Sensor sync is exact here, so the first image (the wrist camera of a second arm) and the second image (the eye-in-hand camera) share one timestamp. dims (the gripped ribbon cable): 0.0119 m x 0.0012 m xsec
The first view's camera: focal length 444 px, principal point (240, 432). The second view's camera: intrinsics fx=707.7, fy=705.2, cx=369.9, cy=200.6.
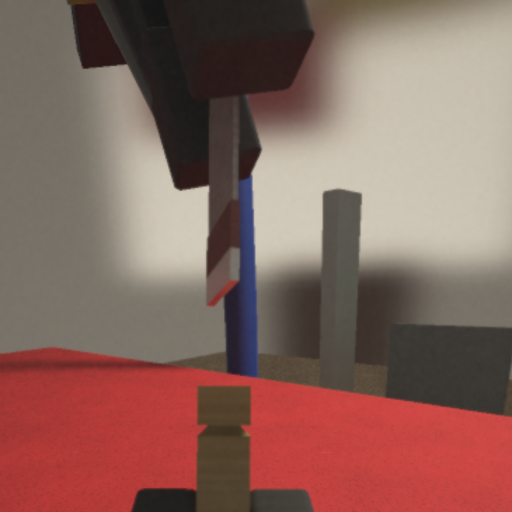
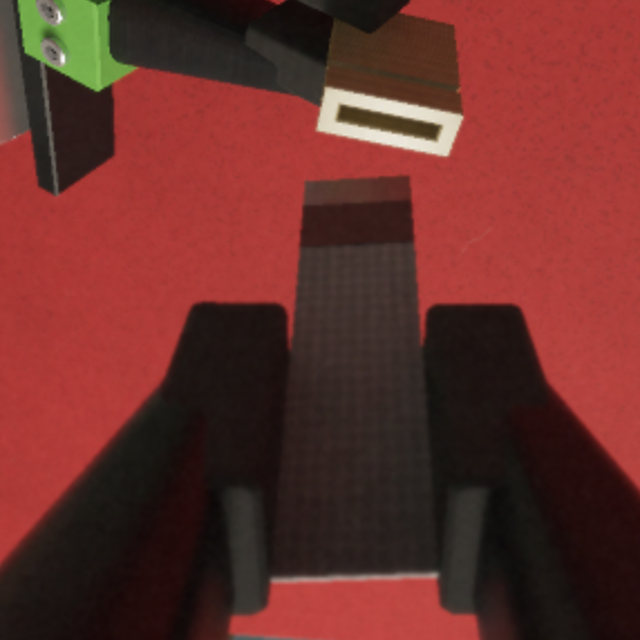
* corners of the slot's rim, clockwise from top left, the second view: (340, 105), (441, 126), (435, 140), (336, 120)
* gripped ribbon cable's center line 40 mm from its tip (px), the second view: (354, 555)
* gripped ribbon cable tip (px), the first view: (221, 294)
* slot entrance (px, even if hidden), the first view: (224, 389)
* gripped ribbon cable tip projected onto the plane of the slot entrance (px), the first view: (220, 388)
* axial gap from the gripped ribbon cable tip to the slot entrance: 12.7 mm
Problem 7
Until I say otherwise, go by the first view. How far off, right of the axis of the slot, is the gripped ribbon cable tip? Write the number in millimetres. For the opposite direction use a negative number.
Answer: -0.5
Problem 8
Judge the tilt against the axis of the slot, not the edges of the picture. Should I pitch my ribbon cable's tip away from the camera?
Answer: Yes.
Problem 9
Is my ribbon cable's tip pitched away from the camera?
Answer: No.
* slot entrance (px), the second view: (389, 123)
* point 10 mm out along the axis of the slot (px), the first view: (224, 320)
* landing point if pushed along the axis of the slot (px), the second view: (362, 114)
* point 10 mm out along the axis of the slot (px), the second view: (387, 174)
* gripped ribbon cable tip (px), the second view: (357, 181)
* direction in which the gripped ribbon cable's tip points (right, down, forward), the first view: [-0.01, 1.00, 0.00]
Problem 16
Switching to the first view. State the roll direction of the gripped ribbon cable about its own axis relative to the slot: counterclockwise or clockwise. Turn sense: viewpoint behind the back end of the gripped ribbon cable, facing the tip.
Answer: counterclockwise
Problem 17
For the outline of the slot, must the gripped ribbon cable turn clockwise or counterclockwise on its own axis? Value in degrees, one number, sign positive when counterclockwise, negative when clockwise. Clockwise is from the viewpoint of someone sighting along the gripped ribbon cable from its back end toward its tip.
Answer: -16.8
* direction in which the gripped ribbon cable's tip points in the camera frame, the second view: [-0.01, -0.70, 0.72]
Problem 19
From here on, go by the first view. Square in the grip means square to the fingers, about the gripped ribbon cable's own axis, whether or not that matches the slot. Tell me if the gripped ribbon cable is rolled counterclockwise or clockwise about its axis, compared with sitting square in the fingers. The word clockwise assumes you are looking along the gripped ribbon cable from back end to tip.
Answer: counterclockwise
